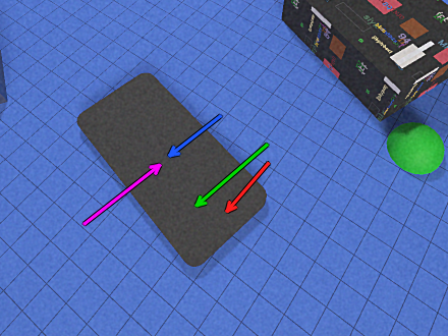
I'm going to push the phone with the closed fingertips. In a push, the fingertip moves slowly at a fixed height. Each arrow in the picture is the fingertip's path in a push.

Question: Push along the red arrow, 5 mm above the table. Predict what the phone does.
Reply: It slides, and turns clockwise by about 20° (seen from above).
